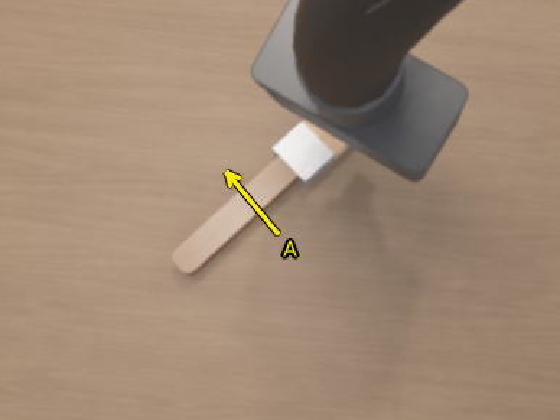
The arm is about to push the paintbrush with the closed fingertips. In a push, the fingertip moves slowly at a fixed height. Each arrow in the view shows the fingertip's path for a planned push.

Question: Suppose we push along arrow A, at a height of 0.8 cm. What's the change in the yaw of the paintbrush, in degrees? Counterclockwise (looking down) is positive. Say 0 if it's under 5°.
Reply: -30

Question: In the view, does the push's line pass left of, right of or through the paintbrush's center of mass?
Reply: Left of it

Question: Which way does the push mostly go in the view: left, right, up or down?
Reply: up

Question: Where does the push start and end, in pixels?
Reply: From (277, 233) to (227, 172)
